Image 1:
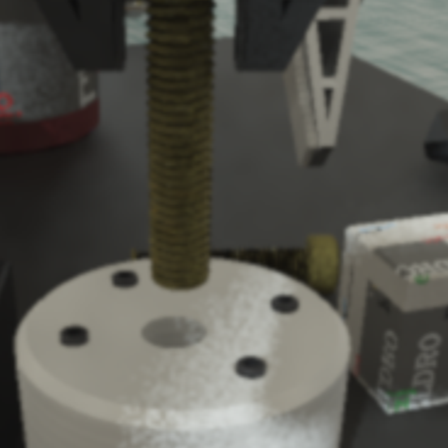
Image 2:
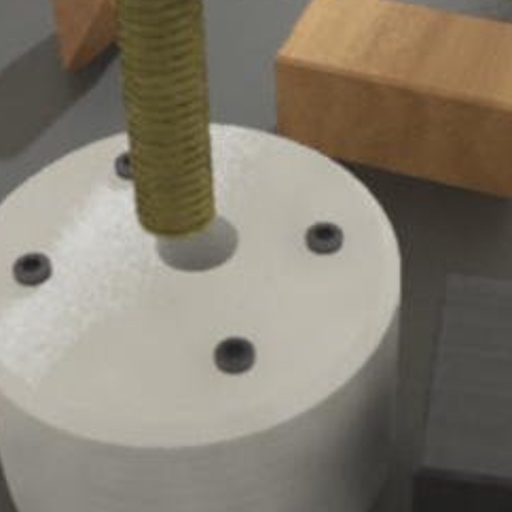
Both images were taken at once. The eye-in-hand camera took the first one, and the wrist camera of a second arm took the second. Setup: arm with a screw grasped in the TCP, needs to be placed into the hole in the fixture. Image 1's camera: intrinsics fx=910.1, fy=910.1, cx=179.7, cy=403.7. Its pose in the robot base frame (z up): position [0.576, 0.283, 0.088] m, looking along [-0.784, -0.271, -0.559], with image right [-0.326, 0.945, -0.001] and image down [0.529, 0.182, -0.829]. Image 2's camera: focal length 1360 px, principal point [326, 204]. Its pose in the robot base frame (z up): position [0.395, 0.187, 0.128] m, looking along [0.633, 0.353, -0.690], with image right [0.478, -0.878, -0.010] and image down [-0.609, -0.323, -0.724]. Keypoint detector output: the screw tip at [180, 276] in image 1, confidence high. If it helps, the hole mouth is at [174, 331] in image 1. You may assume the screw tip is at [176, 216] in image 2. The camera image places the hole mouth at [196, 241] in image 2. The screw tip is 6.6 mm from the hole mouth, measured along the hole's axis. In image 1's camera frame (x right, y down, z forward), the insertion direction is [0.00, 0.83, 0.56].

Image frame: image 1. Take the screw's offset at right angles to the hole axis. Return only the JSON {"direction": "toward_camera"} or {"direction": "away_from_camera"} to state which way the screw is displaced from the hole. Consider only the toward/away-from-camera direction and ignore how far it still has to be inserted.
{"direction": "away_from_camera"}

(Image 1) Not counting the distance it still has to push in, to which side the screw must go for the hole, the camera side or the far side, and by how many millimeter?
To the camera side, 3.2 mm.

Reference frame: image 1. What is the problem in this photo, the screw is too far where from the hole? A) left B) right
B

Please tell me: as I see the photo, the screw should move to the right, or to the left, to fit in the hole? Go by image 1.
To the left

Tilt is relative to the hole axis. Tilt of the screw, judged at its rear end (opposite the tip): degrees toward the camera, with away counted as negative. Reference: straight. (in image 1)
5°

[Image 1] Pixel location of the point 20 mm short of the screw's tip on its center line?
[180, 131]

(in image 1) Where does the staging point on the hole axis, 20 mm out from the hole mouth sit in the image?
[173, 187]

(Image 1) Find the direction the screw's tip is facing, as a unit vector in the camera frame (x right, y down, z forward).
[0.00, 0.78, 0.63]

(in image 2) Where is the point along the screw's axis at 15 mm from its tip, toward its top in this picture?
[165, 89]

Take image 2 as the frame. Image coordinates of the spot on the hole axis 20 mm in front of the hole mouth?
[180, 90]

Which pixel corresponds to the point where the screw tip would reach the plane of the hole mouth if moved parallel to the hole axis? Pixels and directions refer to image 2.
[181, 262]

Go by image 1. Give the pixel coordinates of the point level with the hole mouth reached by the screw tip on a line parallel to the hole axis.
[180, 320]

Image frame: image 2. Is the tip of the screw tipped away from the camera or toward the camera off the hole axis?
toward
